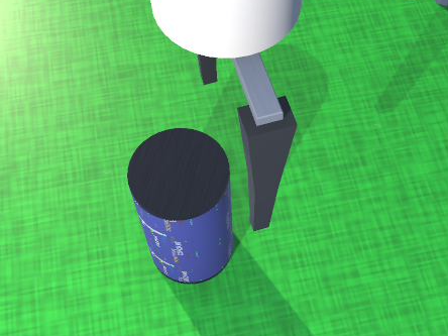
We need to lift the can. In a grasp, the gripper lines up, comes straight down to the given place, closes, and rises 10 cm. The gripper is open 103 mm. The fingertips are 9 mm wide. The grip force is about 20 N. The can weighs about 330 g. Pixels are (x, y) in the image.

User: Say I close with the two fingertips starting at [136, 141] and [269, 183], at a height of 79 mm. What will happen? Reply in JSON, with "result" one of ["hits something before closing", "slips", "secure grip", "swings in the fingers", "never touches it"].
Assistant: {"result": "slips"}
